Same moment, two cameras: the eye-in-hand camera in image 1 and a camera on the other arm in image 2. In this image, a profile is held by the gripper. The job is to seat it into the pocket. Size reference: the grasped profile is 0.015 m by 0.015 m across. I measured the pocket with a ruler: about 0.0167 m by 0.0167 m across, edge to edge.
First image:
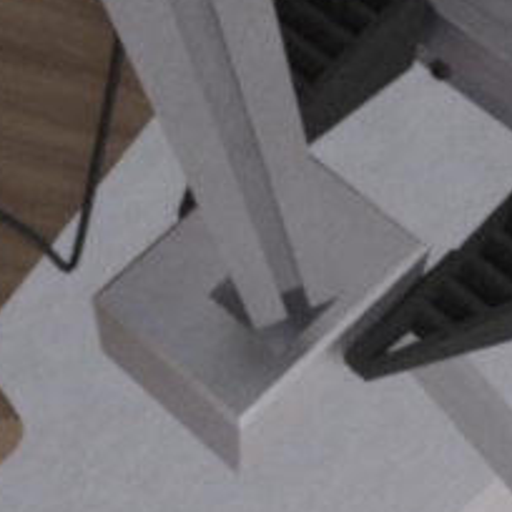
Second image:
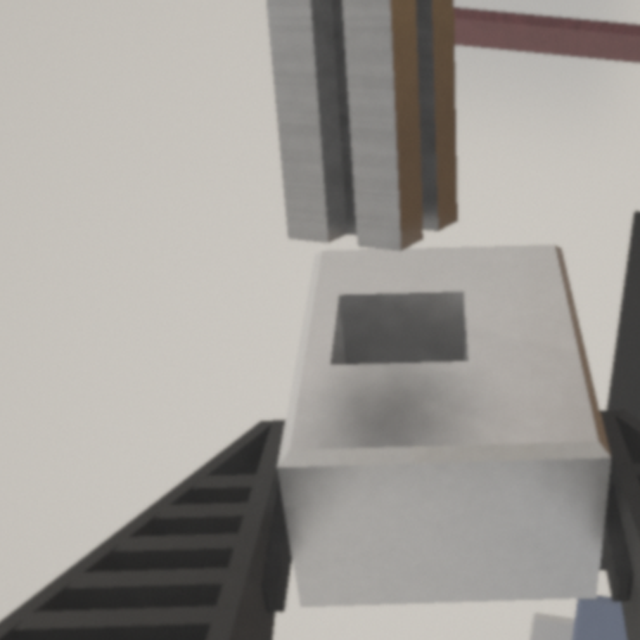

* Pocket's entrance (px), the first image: [275, 293]
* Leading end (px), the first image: [283, 272]
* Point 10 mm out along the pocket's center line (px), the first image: [277, 265]
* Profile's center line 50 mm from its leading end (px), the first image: [237, 144]
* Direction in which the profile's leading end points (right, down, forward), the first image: [0.21, 0.25, 0.95]
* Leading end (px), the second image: [375, 229]
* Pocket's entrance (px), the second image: [400, 326]
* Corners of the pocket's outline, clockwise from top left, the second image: [338, 294], [464, 291], [468, 361], [329, 365]
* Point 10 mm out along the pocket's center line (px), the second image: [396, 255]
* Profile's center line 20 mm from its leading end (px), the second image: [365, 53]
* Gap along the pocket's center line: 13 mm
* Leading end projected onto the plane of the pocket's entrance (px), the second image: [381, 320]
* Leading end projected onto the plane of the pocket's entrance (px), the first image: [280, 307]

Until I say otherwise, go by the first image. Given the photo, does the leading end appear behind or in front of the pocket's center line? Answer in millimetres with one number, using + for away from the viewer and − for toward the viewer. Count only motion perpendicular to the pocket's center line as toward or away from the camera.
-3

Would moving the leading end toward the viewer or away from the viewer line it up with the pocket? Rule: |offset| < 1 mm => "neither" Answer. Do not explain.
Away

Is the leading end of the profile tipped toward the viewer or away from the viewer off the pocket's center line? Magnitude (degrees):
Away, 10 degrees

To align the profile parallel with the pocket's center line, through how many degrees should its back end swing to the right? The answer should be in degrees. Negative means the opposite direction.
8

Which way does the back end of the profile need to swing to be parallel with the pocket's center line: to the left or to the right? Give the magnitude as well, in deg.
Right, 8 degrees

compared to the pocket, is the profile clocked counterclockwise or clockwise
clockwise

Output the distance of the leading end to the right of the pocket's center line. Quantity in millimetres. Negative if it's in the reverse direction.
1

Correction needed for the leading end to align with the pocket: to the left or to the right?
Left
